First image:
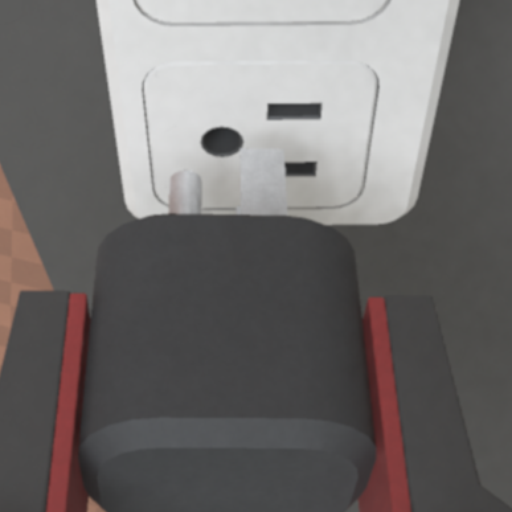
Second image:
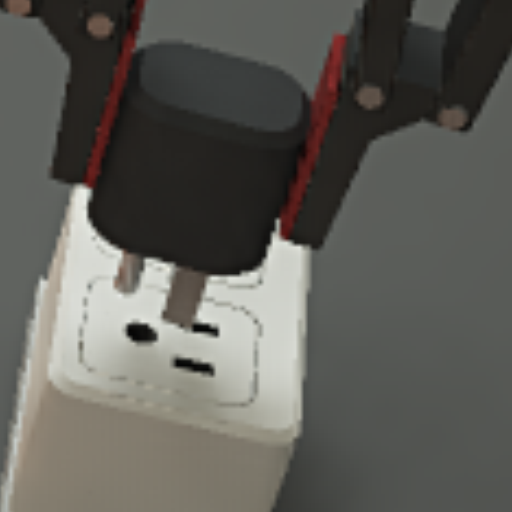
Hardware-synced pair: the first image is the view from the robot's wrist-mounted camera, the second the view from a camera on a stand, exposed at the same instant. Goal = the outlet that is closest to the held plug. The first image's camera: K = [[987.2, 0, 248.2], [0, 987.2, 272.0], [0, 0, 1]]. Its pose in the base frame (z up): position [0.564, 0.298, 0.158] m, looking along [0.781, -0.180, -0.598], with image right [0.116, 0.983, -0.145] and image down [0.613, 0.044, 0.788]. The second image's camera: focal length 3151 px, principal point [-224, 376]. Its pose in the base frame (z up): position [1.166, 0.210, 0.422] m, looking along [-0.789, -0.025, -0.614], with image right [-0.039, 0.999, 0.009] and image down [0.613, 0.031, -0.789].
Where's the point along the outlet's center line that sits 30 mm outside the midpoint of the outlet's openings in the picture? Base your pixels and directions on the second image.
[209, 218]
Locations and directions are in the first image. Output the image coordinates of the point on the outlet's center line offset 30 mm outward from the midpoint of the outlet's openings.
[265, 298]
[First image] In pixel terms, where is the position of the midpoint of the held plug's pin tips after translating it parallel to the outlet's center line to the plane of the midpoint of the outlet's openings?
[224, 138]
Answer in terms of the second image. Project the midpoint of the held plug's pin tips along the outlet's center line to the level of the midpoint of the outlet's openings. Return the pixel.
[143, 331]
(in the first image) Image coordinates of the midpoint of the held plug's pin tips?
[224, 179]
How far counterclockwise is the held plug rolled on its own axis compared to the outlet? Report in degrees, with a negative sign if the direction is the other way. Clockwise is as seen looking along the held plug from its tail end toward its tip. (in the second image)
-3
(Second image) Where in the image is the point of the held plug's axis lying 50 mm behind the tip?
[220, 86]
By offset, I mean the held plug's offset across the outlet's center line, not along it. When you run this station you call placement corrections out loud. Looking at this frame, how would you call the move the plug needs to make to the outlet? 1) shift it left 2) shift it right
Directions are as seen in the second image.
2
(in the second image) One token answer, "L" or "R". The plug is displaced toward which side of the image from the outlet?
L
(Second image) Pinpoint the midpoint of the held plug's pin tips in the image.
[154, 297]
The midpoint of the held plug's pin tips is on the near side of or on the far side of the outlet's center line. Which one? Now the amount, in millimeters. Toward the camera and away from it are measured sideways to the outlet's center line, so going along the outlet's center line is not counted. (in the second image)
0.0 mm
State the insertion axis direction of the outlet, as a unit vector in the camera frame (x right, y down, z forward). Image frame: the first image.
[-0.02, -0.80, 0.60]
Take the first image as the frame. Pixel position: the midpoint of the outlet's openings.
[259, 141]
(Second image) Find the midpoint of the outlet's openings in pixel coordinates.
[170, 340]
